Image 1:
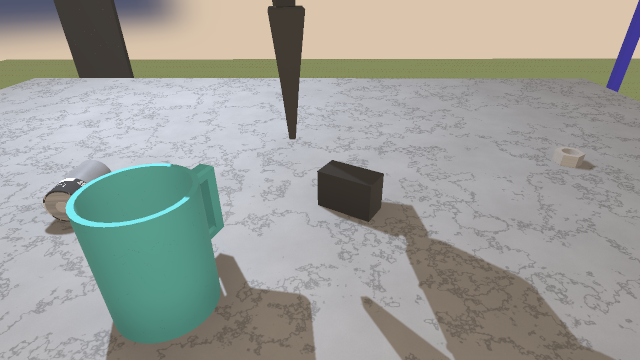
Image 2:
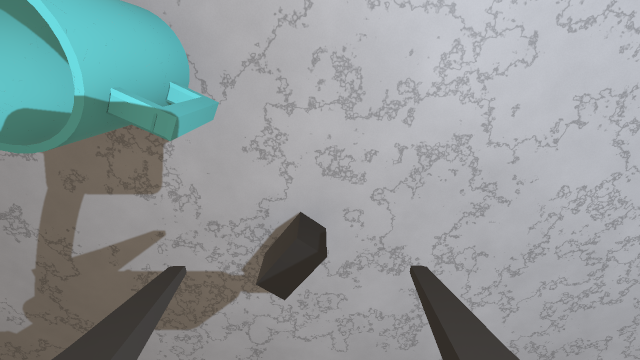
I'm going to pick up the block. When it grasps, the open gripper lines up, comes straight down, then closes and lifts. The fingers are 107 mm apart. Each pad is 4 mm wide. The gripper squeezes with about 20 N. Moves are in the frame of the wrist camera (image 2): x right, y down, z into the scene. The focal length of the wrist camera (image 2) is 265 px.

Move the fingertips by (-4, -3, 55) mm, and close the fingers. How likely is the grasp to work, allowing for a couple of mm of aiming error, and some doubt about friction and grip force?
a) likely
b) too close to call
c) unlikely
c

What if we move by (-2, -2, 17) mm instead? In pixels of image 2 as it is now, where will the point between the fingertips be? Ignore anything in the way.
(296, 254)

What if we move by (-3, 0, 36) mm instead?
(298, 249)
